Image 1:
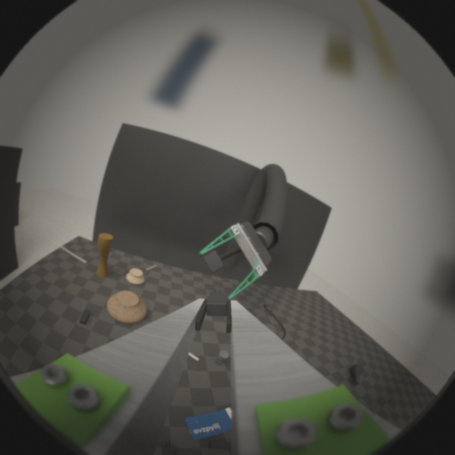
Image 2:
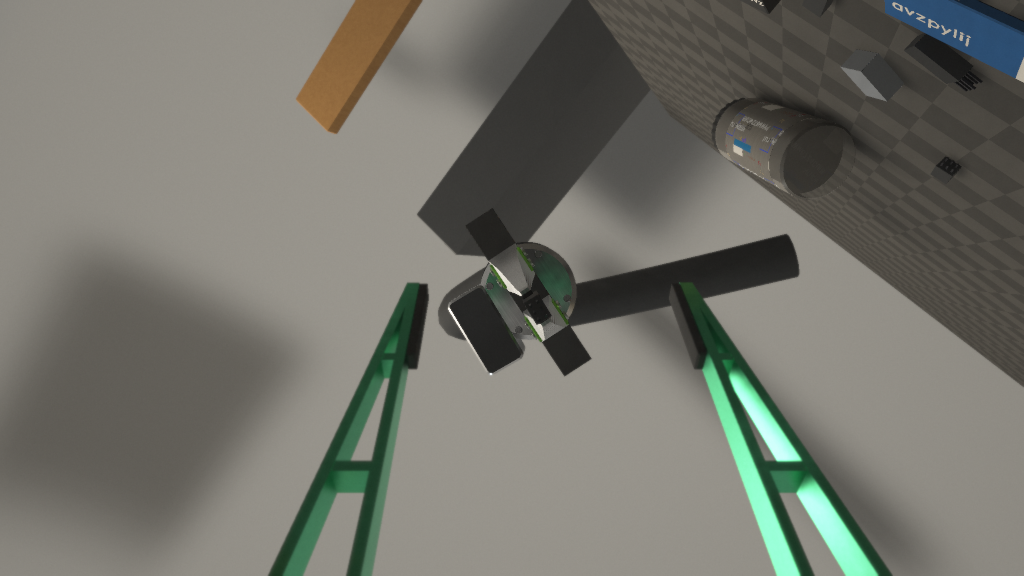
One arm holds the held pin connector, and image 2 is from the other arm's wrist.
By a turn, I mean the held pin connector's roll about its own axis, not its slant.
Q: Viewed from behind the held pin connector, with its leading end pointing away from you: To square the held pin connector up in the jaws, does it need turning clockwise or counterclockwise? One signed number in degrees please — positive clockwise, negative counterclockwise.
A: 2.0
